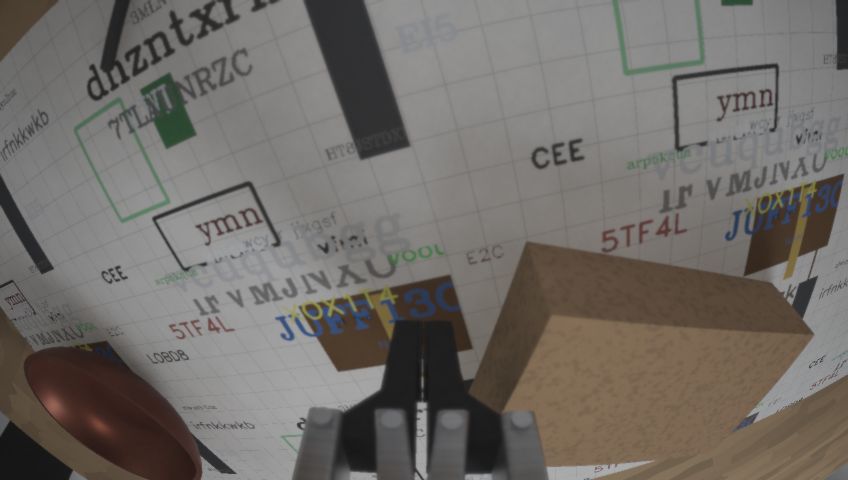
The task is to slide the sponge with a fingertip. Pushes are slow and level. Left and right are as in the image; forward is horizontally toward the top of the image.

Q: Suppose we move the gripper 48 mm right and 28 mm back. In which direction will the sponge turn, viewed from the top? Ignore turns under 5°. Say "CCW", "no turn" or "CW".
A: CCW
